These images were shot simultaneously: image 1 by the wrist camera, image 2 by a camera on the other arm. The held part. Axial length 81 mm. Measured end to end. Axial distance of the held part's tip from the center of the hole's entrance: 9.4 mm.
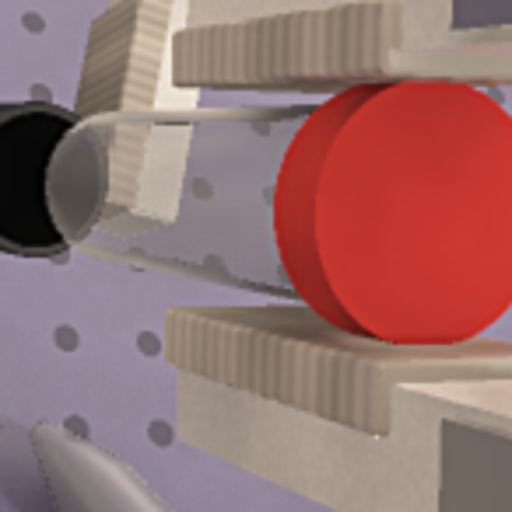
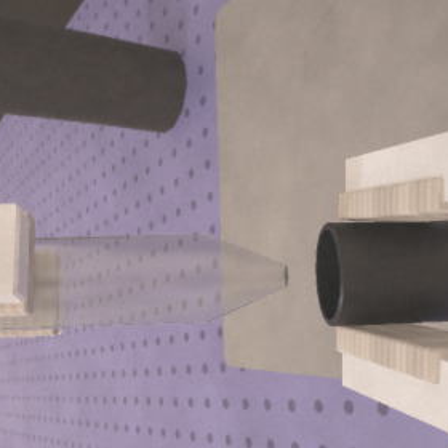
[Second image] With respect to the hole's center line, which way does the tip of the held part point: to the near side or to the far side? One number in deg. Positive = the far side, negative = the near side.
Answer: 0.0
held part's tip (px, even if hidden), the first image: (62, 182)
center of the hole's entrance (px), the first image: (37, 179)
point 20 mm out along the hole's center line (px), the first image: (93, 184)
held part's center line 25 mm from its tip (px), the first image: (141, 188)
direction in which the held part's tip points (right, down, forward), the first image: [-0.32, -0.02, 0.95]
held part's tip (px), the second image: (286, 275)
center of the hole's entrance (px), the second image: (327, 274)
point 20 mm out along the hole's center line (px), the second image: (239, 277)
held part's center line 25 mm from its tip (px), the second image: (174, 279)
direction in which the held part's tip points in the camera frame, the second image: [0.99, -0.03, 0.12]
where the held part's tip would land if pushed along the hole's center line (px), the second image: (327, 274)
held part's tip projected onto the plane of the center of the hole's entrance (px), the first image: (37, 179)
